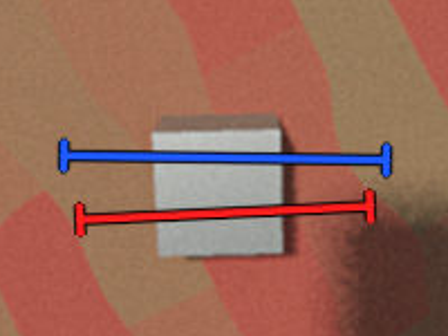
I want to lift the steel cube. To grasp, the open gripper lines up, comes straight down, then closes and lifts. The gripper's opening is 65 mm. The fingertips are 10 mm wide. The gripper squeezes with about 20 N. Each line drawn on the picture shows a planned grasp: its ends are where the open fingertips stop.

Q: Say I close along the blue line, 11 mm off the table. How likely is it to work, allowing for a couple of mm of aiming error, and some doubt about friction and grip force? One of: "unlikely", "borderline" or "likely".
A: likely
